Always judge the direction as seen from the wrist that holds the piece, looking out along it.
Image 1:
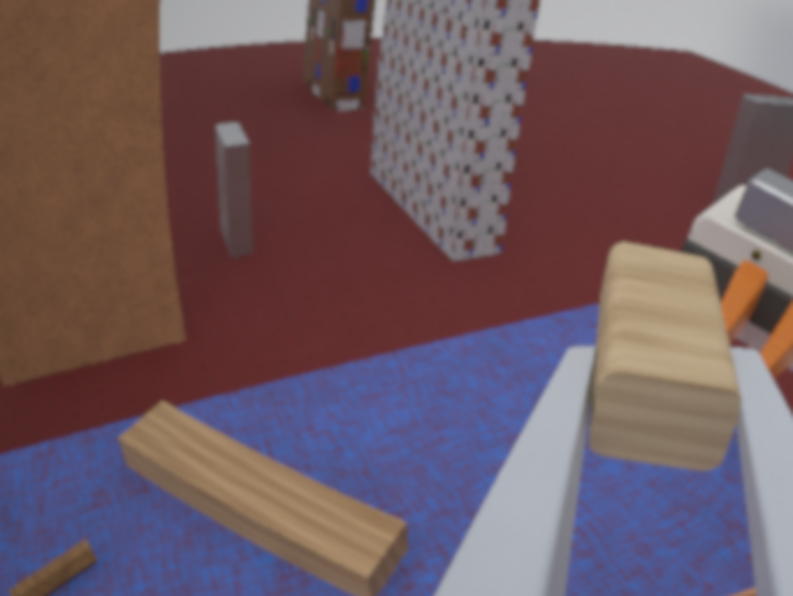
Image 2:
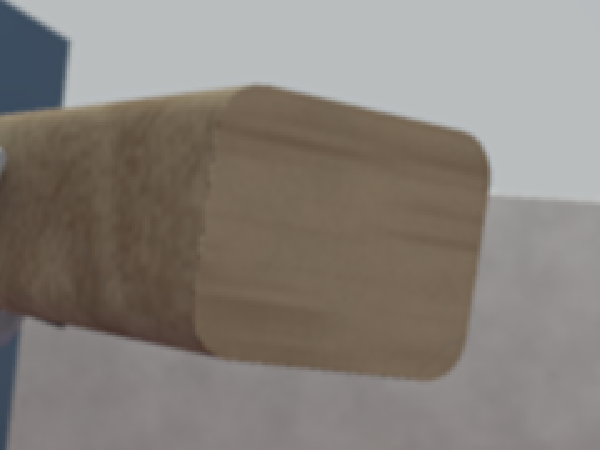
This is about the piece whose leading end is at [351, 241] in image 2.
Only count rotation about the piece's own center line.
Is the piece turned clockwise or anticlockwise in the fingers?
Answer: clockwise
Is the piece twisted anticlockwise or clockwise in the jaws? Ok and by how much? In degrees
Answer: clockwise, 12 degrees
